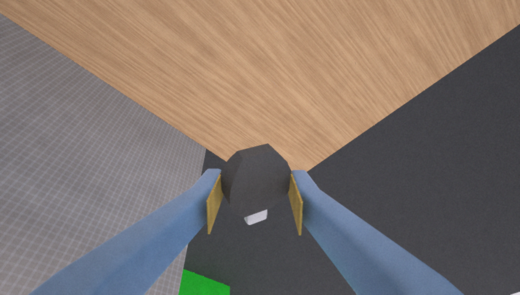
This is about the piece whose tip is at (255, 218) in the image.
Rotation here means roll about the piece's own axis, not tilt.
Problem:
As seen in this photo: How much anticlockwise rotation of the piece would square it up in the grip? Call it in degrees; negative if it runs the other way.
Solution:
-27
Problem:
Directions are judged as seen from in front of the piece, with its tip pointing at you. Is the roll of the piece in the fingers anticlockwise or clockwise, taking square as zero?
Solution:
Clockwise
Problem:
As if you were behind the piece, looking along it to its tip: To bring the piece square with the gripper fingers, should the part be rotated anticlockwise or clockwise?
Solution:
Clockwise
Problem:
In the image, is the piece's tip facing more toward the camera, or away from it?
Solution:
Away
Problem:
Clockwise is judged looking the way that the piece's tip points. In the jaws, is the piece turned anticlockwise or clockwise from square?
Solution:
Anticlockwise
